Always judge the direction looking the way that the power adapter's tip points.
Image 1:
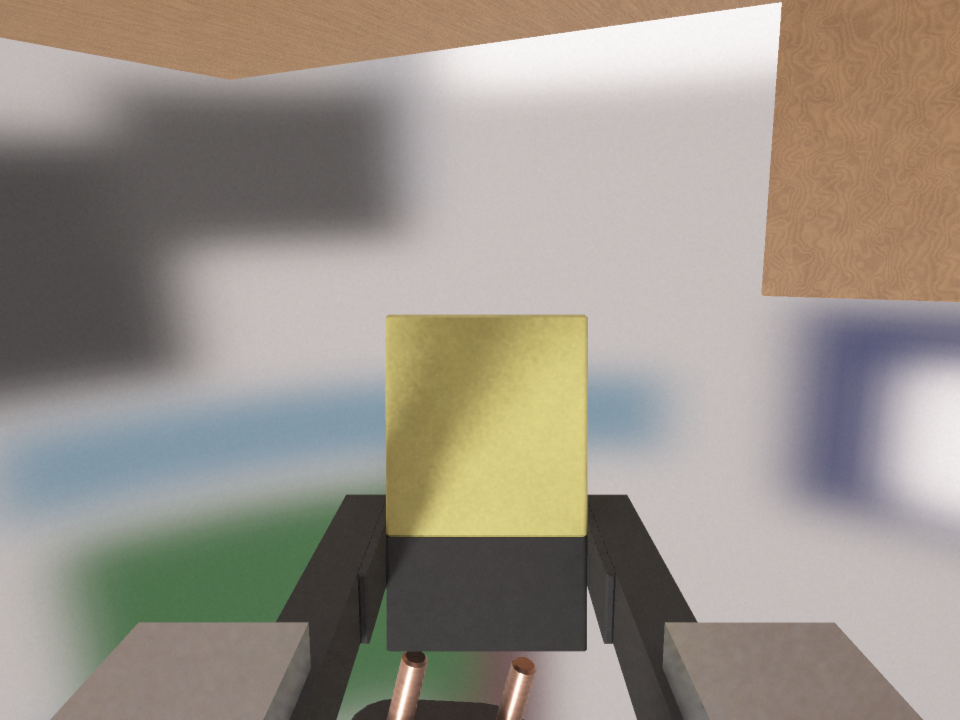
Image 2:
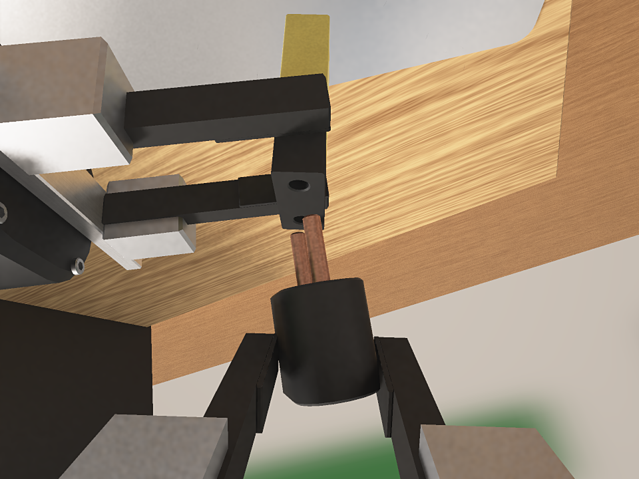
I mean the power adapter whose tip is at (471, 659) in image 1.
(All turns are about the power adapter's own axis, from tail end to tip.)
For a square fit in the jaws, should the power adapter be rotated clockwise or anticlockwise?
anticlockwise
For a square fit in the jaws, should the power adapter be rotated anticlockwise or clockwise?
anticlockwise
